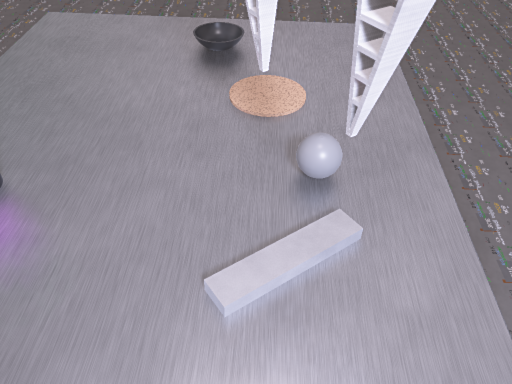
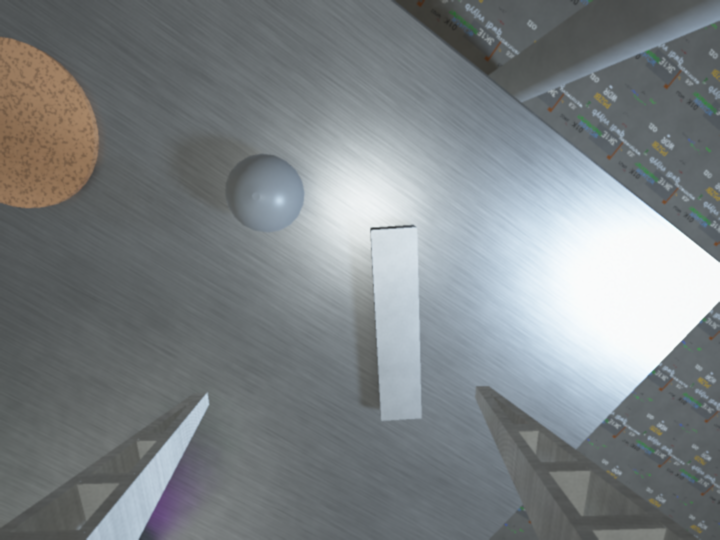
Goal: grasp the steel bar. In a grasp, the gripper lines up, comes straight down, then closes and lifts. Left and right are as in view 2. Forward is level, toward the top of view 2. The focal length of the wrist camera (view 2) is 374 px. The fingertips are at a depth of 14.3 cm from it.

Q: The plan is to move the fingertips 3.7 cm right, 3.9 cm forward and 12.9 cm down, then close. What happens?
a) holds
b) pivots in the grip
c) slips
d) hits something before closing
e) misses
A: b
